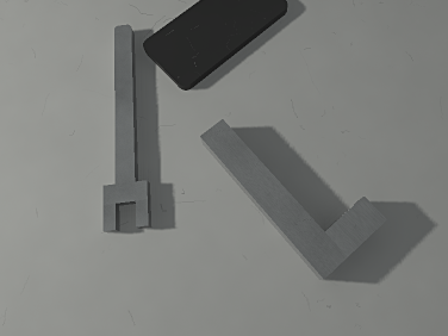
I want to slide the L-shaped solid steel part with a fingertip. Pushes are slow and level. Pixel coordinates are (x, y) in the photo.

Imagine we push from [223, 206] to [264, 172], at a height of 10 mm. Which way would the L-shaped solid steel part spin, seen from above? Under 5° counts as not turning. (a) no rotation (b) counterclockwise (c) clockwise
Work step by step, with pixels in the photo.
In the photo, it goes mostly right.
The center of mass is at [287, 202].
The push's line passes above the center of mass.
Pushing right, above the center of mass, turns it clockwise.
Answer: c
